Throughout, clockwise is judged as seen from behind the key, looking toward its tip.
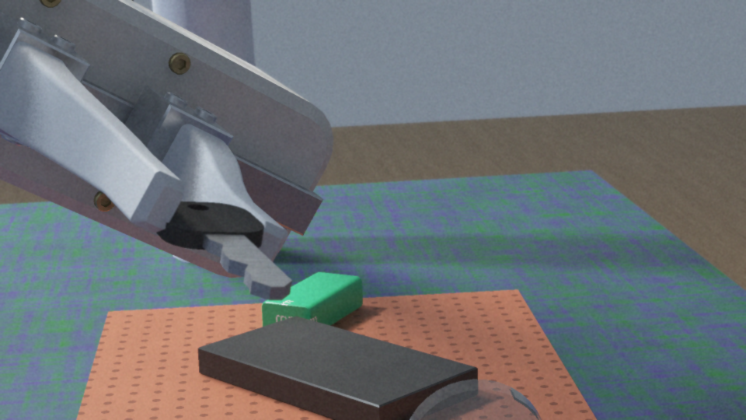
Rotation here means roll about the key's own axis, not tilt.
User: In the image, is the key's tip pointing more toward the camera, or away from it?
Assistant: Toward
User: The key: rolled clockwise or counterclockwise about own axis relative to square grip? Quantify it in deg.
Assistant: 23° clockwise
